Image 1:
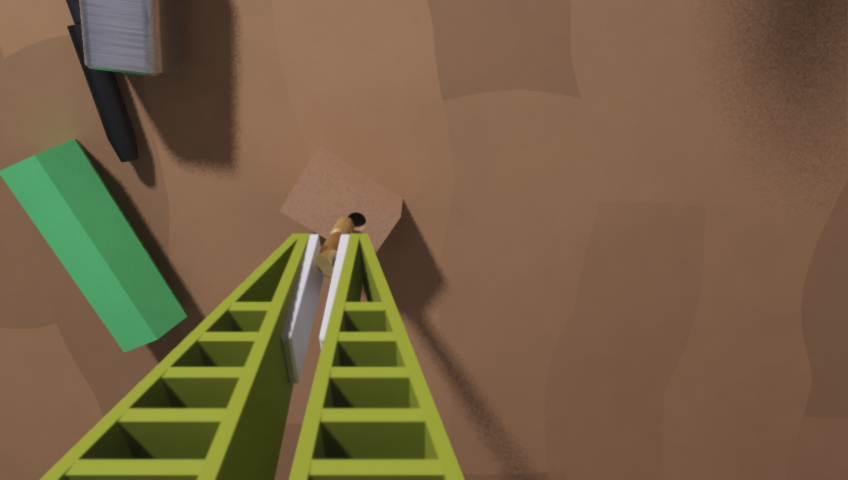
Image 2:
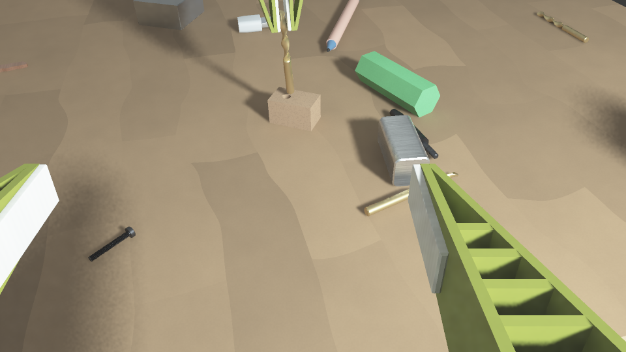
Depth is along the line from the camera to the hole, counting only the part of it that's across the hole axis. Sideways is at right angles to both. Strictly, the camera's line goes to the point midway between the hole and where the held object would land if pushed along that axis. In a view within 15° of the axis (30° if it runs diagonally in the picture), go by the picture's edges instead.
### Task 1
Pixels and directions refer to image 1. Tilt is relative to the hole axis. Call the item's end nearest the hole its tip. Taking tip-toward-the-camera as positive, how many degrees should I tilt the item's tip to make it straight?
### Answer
14 degrees
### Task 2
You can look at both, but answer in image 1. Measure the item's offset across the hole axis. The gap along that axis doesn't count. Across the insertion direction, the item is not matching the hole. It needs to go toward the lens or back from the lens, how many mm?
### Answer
Toward the lens, 0.9 mm.
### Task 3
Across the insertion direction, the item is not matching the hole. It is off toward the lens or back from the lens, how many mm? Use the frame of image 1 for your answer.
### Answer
Back from the lens, 0.9 mm.
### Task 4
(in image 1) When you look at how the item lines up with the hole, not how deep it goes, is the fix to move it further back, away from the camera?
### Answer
No
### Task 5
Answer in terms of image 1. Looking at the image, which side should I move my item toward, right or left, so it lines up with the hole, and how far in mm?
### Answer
Right, 2.6 mm
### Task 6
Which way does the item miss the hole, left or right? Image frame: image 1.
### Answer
left
